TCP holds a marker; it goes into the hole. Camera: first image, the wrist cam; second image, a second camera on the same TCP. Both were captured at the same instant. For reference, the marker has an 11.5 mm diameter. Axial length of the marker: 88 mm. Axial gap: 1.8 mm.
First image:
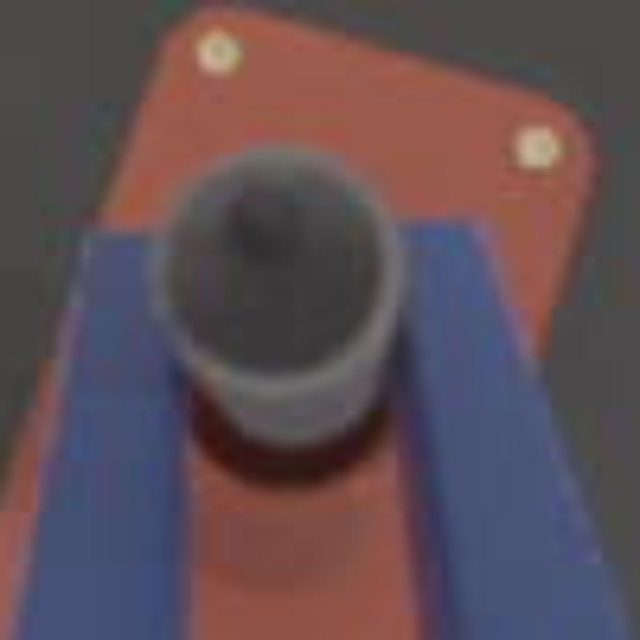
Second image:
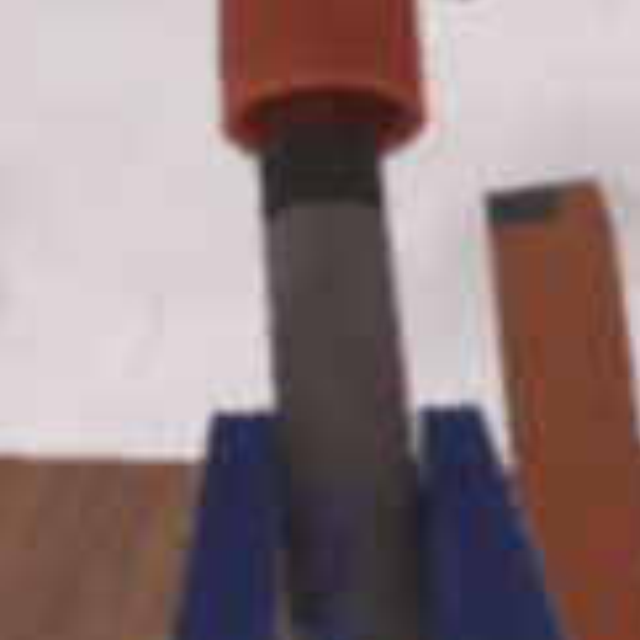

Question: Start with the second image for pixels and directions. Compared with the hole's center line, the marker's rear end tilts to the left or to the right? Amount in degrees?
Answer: Right, 2 degrees
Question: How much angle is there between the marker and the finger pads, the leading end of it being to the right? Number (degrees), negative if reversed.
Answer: -2
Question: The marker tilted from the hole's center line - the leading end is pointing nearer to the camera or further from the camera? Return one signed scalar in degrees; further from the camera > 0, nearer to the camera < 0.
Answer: 6
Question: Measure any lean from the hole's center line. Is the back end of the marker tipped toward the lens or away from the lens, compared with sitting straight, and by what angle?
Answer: Toward the lens, 6°
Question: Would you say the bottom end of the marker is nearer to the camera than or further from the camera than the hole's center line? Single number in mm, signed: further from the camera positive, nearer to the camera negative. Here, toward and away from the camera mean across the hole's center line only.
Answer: 0.9
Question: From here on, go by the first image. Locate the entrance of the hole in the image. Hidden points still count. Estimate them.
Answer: (286, 380)
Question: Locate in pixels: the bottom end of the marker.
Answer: (294, 363)
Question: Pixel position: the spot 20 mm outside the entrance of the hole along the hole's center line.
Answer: (292, 328)
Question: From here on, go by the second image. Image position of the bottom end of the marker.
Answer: (318, 148)
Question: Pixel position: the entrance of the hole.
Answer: (323, 126)
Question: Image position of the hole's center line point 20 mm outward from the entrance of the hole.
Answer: (333, 338)
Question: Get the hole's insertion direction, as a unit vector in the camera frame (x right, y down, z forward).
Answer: [-0.01, -0.83, 0.55]
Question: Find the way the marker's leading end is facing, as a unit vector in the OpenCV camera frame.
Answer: [-0.04, -0.77, 0.64]
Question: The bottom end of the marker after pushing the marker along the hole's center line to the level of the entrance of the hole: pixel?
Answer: (317, 131)
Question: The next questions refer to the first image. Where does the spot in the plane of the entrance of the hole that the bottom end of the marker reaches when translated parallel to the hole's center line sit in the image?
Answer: (294, 368)
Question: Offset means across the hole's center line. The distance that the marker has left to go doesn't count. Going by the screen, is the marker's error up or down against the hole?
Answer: The error is up on the screen.
